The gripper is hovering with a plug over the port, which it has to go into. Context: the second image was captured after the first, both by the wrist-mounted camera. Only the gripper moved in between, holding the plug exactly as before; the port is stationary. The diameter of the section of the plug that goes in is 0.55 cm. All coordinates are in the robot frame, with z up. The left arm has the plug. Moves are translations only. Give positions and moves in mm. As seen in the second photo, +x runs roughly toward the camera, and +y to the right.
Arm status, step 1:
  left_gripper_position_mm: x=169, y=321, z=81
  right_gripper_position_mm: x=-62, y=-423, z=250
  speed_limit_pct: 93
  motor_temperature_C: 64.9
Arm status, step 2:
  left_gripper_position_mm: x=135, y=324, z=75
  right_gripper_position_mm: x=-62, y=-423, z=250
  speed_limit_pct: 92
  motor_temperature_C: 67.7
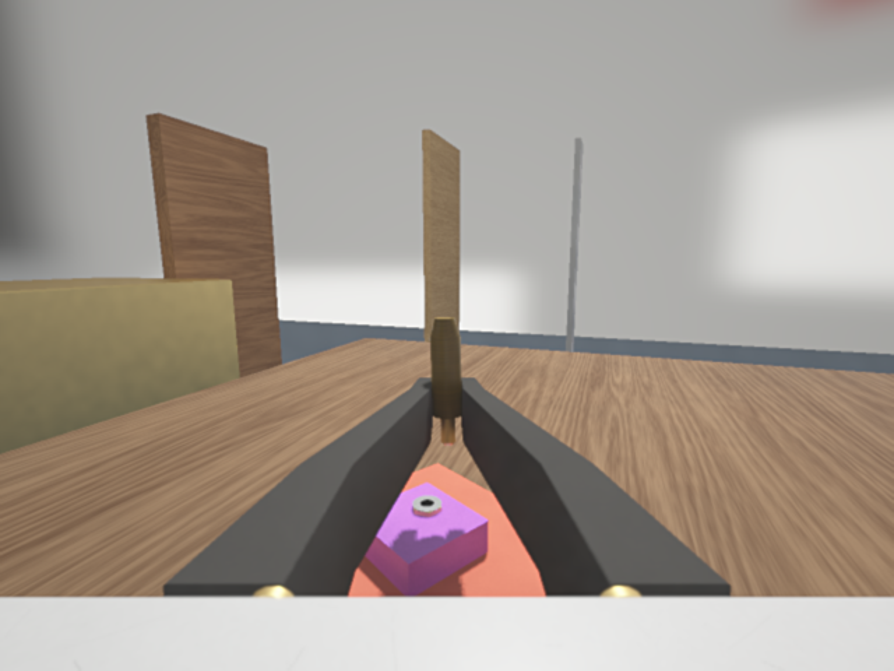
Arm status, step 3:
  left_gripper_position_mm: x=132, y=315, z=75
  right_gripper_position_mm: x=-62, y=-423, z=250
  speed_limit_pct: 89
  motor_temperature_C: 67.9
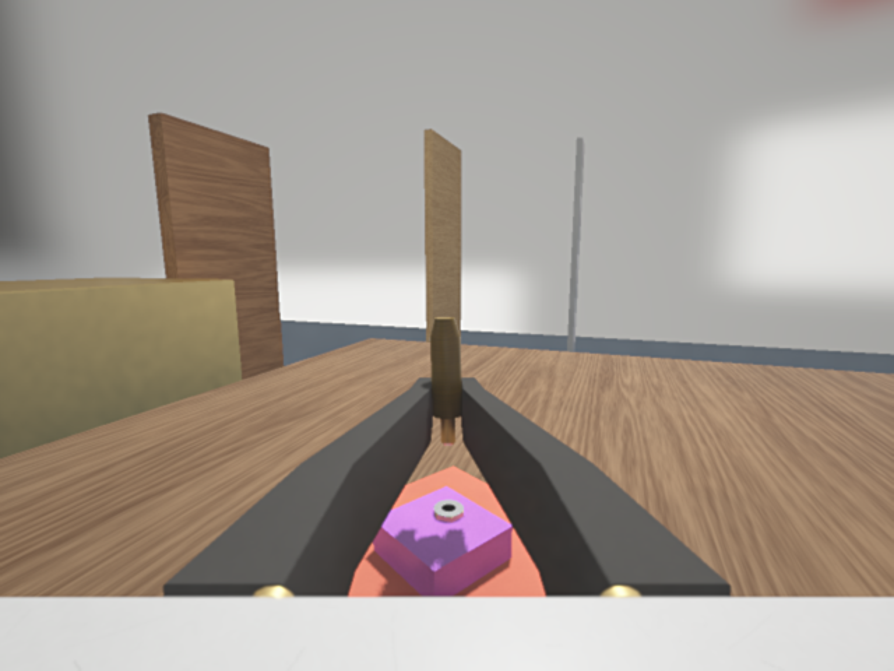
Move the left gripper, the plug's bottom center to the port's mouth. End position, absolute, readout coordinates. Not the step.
x=129, y=315, z=47

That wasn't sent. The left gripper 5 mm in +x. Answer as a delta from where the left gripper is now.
x=5, y=0, z=0
